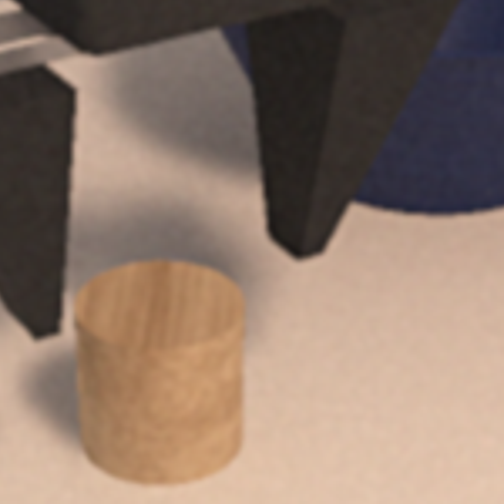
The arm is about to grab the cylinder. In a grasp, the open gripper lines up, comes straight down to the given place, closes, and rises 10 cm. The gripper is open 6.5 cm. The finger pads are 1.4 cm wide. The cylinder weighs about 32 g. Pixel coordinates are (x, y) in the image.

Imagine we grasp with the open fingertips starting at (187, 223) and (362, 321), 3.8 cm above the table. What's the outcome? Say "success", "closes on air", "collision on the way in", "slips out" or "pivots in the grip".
closes on air
